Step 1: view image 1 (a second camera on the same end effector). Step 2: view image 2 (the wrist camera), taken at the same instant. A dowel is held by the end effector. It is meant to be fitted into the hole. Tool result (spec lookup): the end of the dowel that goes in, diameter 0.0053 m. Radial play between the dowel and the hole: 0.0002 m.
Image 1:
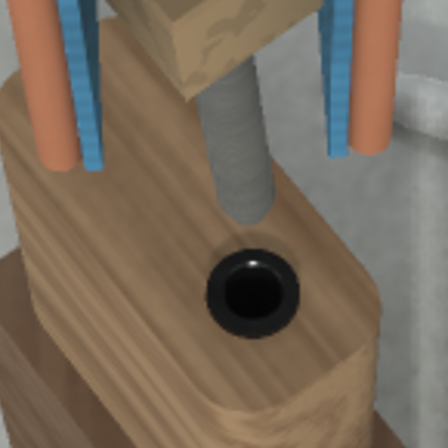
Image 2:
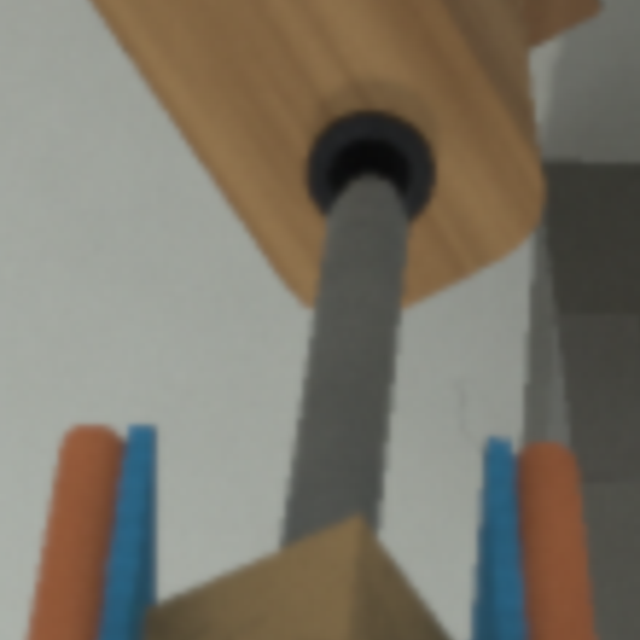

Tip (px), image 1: [248, 207]
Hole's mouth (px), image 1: [253, 290]
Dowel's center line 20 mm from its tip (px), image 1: [232, 119]
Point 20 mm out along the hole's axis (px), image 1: [249, 193]
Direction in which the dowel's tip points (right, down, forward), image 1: [0.00, 0.33, 0.94]
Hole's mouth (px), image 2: [370, 177]
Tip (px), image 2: [371, 202]
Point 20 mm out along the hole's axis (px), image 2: [370, 314]
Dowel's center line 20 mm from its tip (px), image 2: [349, 377]
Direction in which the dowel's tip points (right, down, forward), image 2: [0.01, -0.64, 0.77]
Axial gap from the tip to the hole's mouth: 10.9 mm
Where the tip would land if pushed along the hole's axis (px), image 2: [371, 132]
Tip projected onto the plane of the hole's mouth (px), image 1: [250, 259]

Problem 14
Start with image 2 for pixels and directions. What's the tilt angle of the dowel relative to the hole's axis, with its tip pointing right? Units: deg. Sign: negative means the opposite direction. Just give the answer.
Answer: 4

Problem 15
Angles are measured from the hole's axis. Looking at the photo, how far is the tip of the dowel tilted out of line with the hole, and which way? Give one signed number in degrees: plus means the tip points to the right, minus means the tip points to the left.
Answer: 4°

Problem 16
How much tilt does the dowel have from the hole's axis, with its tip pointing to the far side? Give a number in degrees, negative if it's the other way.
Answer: -5

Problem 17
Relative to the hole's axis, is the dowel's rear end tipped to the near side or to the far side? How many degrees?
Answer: Far side, 5°

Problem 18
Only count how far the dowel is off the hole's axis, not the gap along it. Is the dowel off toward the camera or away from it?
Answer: toward

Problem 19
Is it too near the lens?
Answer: Yes
